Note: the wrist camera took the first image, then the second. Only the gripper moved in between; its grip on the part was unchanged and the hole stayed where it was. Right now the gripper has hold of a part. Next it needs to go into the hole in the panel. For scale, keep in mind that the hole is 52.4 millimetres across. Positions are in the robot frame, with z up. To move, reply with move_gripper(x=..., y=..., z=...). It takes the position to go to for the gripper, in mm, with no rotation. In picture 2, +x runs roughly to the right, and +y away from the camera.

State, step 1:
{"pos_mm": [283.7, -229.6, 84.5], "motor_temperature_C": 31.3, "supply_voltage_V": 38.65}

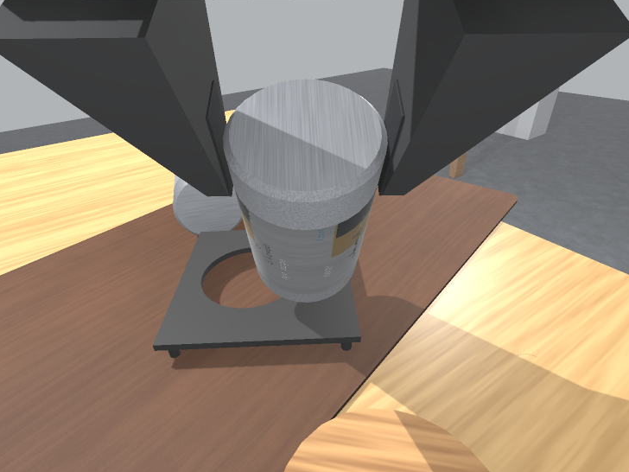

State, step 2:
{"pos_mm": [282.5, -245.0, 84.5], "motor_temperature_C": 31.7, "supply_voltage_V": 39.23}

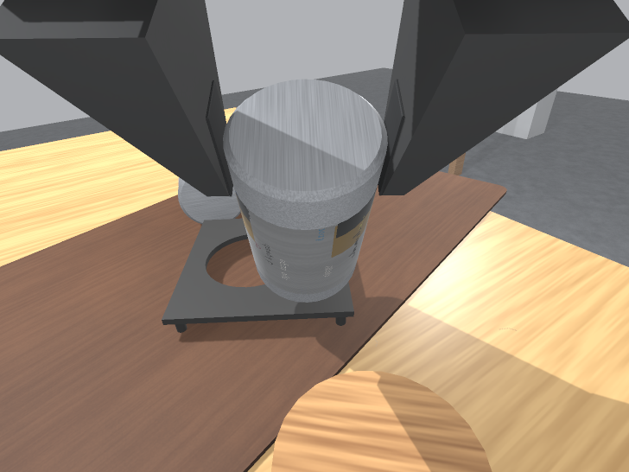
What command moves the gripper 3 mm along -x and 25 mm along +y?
move_gripper(x=279.5, y=-220.0, z=84.5)

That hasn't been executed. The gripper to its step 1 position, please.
move_gripper(x=283.7, y=-229.6, z=84.5)
